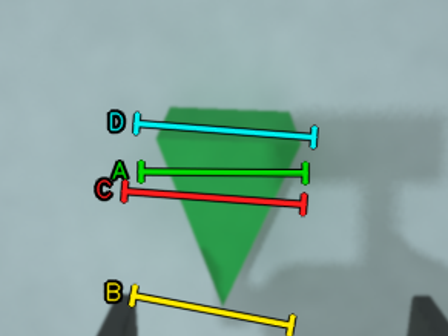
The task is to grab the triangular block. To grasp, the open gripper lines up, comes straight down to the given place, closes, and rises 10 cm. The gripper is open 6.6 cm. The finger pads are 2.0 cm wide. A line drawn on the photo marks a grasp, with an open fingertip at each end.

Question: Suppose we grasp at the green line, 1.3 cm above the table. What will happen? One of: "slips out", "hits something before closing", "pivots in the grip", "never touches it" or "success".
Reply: success
